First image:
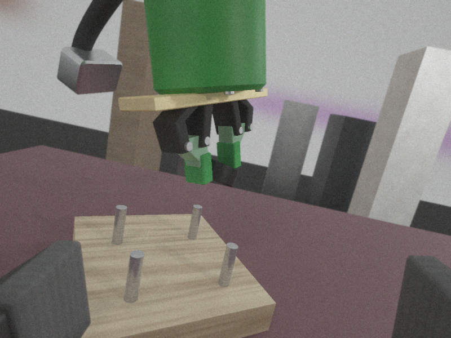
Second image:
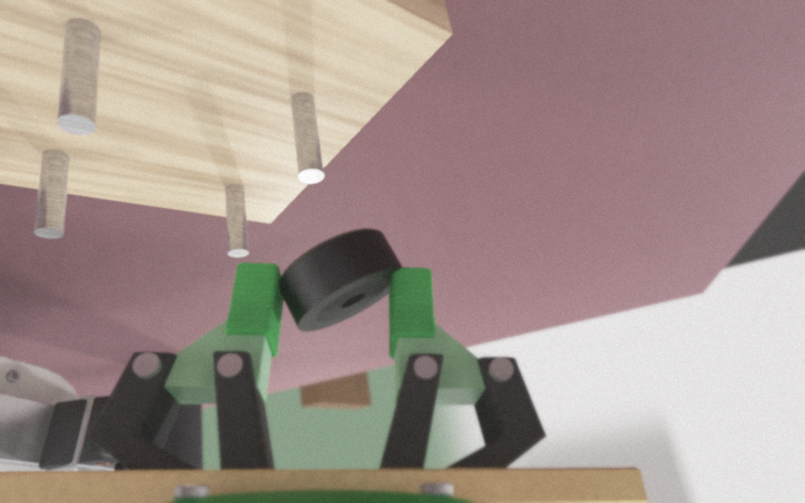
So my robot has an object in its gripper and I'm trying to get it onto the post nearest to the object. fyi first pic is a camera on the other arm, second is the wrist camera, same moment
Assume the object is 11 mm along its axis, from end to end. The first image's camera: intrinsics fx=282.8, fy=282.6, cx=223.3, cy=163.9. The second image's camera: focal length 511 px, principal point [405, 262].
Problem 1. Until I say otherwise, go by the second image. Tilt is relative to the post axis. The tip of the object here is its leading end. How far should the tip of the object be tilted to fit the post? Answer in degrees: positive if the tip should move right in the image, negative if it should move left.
+20.1°
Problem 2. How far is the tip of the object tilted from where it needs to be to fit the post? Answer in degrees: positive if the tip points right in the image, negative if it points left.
-20.1°
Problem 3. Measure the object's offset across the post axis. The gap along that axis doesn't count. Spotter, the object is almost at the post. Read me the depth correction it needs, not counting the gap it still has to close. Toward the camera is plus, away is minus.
+5.2 mm
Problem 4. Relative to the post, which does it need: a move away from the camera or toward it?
toward
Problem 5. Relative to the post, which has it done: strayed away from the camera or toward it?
away
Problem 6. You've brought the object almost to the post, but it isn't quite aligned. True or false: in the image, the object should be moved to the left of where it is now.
True
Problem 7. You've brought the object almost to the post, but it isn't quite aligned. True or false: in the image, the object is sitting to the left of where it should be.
False
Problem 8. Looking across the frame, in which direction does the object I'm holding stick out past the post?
To the right.
